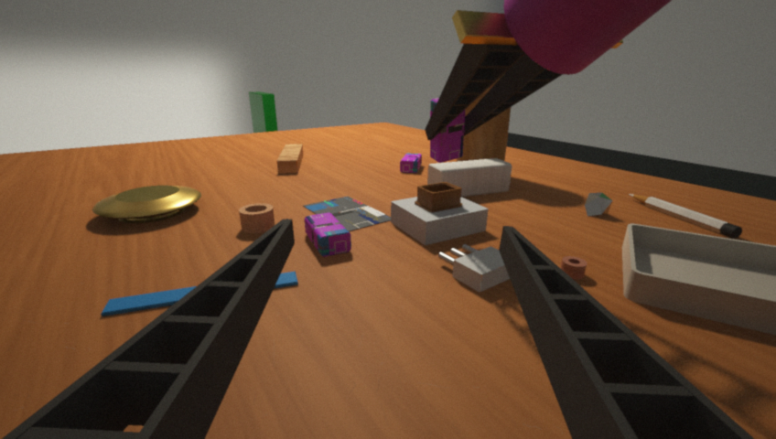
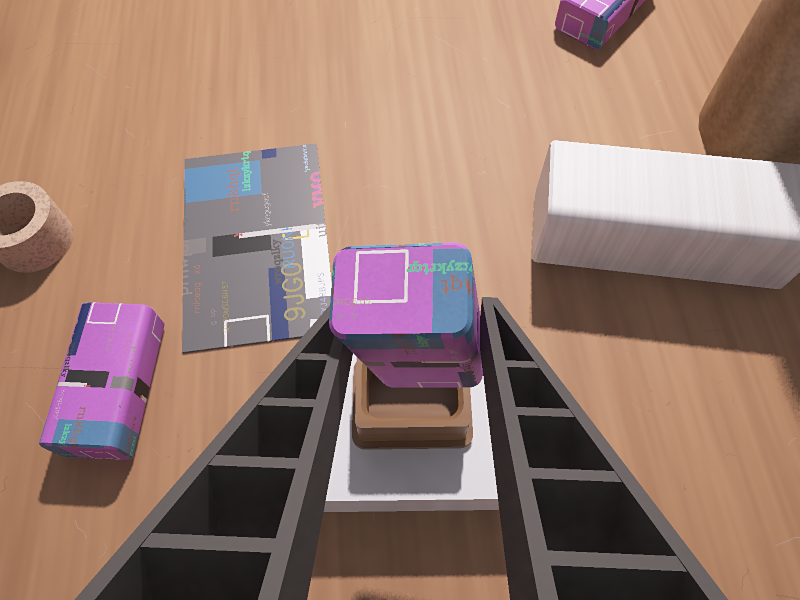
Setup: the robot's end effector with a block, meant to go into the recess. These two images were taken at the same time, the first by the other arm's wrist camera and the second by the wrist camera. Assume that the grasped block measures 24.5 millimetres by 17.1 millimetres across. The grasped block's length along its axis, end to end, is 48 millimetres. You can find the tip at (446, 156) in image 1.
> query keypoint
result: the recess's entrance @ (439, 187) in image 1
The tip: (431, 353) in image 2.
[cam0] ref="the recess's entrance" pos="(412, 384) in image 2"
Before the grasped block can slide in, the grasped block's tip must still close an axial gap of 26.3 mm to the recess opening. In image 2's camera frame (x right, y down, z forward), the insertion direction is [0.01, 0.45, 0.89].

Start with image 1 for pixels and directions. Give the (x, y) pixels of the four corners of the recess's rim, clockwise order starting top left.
(421, 186), (445, 182), (457, 187), (433, 192)
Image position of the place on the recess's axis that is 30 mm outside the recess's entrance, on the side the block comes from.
(441, 152)
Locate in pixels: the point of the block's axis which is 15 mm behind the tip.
(446, 139)
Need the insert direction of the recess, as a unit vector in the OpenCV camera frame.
[0.00, 0.93, 0.38]
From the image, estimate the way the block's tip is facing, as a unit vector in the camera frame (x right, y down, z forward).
[0.06, 0.83, 0.56]
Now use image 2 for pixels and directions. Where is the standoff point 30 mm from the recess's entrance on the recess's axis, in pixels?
(412, 343)
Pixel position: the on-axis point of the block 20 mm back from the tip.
(421, 331)
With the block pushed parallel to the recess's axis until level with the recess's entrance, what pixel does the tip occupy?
(428, 388)
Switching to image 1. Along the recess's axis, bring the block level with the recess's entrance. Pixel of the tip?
(444, 186)
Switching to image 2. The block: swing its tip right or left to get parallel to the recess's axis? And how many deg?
8° left
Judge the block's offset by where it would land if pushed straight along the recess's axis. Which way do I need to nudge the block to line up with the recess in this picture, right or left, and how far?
Left, 4.7 mm
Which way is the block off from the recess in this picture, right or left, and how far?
Right, 4.7 mm
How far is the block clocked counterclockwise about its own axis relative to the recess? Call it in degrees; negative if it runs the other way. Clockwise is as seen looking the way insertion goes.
-3
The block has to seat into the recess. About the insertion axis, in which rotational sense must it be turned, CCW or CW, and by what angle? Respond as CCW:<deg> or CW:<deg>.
CCW:3
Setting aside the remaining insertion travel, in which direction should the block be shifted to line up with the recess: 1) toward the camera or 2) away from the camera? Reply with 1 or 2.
2
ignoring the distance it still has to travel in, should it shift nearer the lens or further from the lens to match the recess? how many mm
further from the lens, 0.7 mm
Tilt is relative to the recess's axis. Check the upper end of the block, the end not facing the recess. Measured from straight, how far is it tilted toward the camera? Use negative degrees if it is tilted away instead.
9°
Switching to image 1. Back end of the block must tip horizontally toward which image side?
Right
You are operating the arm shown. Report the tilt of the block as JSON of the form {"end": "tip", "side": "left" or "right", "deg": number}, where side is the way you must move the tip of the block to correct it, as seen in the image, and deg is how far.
{"end": "tip", "side": "left", "deg": 2}
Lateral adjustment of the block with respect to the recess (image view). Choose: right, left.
Left
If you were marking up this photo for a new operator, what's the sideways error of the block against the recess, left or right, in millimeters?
Right, 4.3 mm
